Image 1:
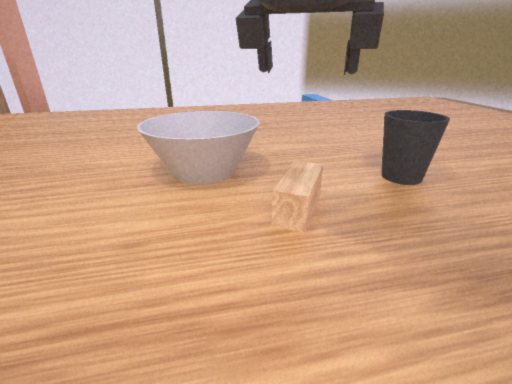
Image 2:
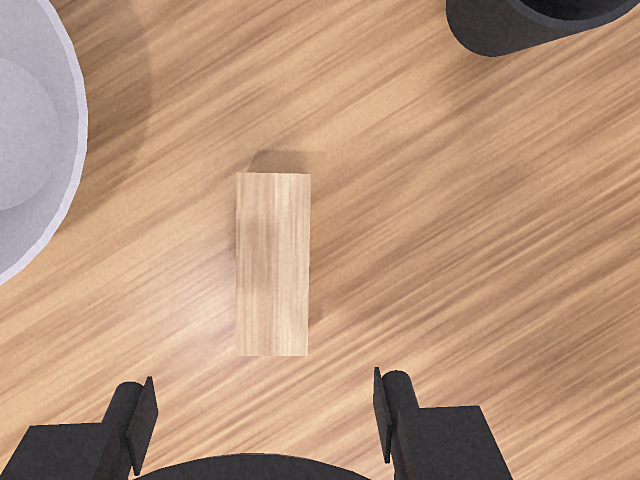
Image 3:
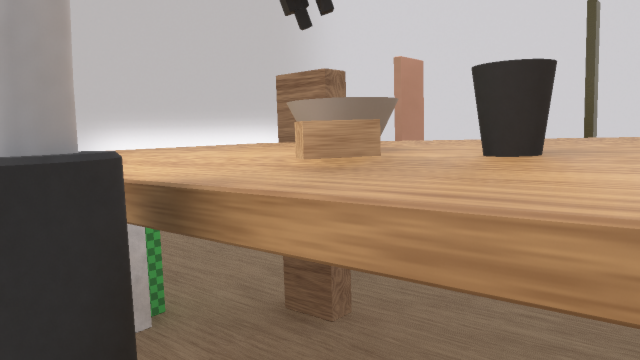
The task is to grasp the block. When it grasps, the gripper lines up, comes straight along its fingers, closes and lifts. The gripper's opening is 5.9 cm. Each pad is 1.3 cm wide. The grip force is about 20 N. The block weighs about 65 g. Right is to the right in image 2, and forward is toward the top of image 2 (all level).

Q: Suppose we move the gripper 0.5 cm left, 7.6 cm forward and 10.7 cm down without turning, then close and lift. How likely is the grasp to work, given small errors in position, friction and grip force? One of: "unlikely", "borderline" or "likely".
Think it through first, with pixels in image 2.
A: Open fingertips: [201, 144] and [330, 140]
Their height above the table: 3.3 cm
Way in: clear.
Between the pads: nothing. They close 0.4 cm to the side of it.
Answer: unlikely

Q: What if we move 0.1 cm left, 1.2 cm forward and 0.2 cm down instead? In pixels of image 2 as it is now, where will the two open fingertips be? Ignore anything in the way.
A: [154, 346] and [370, 338]
